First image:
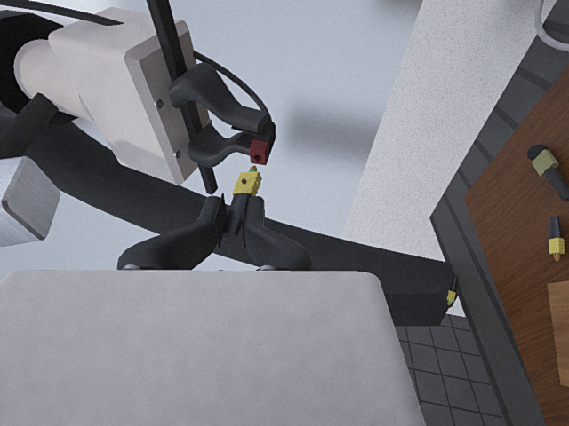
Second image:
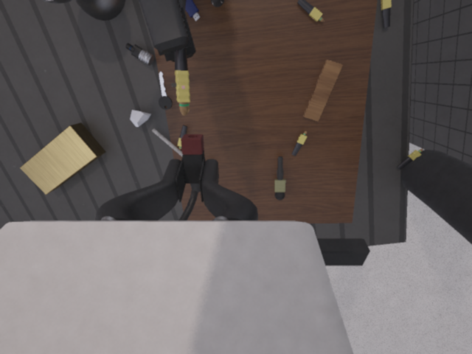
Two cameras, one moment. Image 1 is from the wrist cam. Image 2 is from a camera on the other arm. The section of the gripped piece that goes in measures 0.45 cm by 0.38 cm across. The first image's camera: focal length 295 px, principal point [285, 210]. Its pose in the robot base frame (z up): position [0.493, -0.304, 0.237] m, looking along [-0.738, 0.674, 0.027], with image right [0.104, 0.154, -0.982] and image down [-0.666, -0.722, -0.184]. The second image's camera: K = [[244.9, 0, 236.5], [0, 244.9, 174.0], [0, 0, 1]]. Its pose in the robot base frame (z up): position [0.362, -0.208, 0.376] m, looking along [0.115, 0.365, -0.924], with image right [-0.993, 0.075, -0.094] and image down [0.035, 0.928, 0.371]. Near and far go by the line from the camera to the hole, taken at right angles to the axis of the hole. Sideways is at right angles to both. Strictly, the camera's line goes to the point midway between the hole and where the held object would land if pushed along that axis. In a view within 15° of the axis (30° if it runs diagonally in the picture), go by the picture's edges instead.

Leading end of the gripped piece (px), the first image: [254, 166]
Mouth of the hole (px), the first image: [257, 157]
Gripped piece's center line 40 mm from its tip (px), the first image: [229, 234]
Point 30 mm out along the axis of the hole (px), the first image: [240, 201]
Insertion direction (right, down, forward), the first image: [0.20, -0.77, 0.61]
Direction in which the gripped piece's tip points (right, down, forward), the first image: [0.20, -0.78, 0.59]
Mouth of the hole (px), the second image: [192, 136]
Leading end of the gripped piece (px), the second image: [184, 115]
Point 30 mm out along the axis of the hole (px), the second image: [187, 69]
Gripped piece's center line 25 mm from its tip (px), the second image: [180, 57]
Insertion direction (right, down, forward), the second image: [0.00, 0.91, 0.41]
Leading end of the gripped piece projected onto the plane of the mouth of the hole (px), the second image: [186, 135]
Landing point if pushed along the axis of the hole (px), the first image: [259, 153]
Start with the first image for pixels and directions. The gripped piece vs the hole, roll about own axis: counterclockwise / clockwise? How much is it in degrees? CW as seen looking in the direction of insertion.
Hard to tell from this view: probably between 0° and 29° counterclockwise. I'd look again from closer, or from another side.
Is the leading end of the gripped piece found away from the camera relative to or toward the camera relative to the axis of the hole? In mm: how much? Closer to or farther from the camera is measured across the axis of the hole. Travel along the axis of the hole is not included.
Toward, 3.6 mm
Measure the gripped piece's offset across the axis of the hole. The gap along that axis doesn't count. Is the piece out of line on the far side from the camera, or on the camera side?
On the camera side, 3.6 mm.
